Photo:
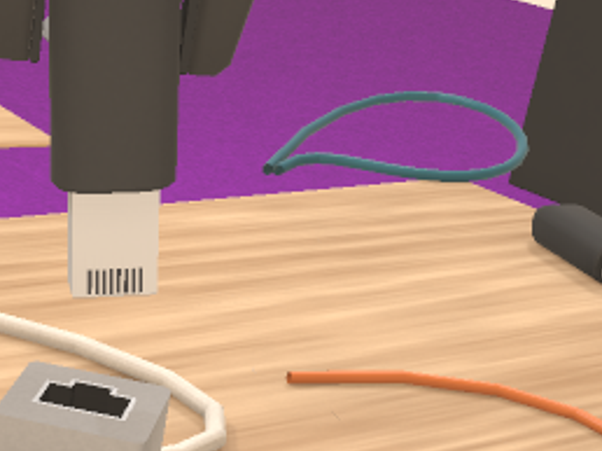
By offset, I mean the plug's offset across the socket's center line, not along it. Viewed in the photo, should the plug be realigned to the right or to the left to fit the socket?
Left
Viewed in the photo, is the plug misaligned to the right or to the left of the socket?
Right
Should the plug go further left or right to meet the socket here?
left
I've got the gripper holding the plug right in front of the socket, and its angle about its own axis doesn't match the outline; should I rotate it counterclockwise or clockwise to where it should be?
Rotate it 20° clockwise.
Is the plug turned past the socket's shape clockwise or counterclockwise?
counterclockwise
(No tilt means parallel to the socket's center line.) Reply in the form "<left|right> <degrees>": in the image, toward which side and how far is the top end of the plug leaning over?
left 7
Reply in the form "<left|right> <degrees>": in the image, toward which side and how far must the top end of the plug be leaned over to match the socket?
right 7
